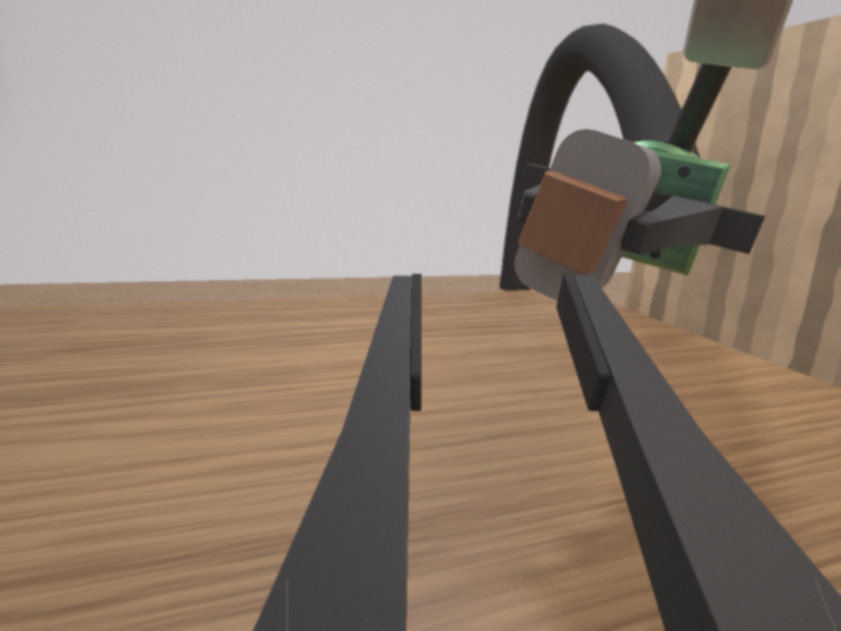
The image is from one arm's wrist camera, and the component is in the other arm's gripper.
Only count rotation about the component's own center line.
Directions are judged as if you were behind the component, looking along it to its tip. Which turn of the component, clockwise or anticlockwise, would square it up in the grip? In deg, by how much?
7 degrees clockwise
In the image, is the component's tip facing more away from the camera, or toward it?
toward
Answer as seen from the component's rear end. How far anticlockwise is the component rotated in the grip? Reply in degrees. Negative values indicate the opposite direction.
7
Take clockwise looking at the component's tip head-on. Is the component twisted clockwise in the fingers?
yes
